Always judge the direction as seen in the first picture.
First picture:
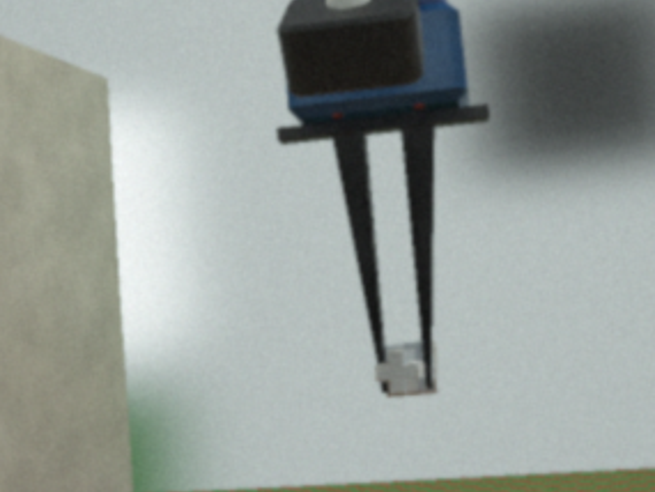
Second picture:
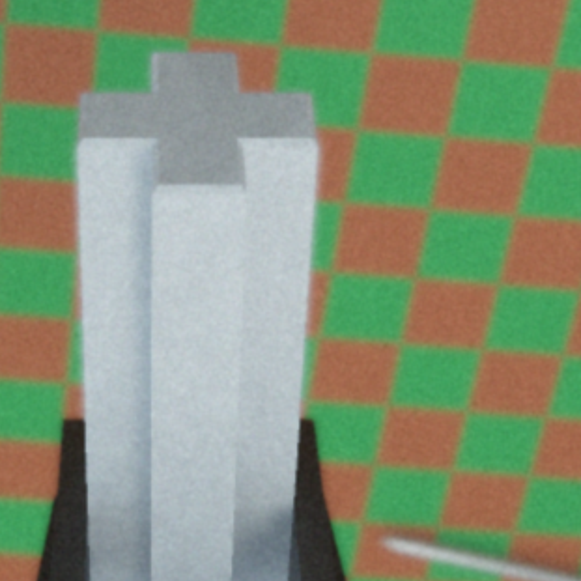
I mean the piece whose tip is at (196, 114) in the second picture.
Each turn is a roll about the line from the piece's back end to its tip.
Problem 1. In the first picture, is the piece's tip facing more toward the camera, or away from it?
toward

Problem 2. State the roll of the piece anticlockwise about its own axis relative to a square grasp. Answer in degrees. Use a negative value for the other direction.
0

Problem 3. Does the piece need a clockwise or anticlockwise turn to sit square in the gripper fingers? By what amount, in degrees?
0°
